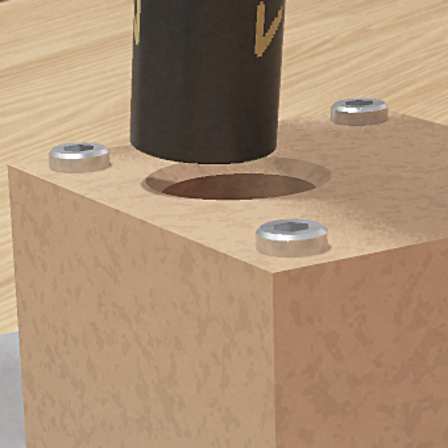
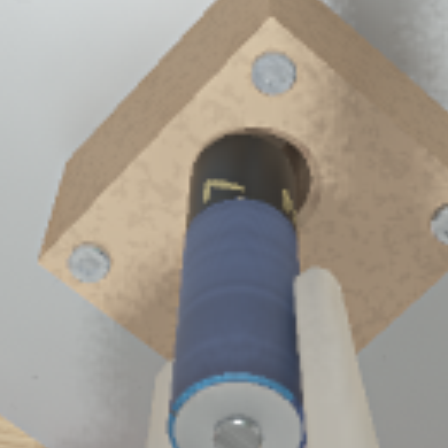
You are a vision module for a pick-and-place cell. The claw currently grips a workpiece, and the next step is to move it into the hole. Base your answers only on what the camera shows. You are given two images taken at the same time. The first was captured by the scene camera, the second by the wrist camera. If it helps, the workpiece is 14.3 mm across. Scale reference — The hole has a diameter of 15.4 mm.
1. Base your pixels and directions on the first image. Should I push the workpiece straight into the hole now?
No. Swing the workpiece's rear end 4 degrees to the left and 3 degrees further from the camera, pivoting on its leading end. Shift the workpiece 3.4 mm to the right and 1.3 mm further from the camera. Then guide it straight in.
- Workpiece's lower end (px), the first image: (202, 146)
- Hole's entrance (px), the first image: (238, 177)
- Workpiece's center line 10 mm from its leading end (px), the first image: (207, 44)
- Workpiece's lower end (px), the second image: (242, 178)
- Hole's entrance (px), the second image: (257, 186)
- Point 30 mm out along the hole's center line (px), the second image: (264, 297)
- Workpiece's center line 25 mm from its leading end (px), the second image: (240, 285)
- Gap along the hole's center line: 3.5 mm
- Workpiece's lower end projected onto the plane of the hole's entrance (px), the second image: (241, 167)
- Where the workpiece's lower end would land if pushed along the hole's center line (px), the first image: (203, 181)
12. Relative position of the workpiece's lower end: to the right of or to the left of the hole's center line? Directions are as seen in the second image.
Left
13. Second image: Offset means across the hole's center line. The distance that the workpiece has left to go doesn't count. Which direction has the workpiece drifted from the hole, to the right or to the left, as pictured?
It has drifted to the left.
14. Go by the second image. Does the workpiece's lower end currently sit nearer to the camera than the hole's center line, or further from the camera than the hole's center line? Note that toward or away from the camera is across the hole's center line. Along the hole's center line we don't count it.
Nearer
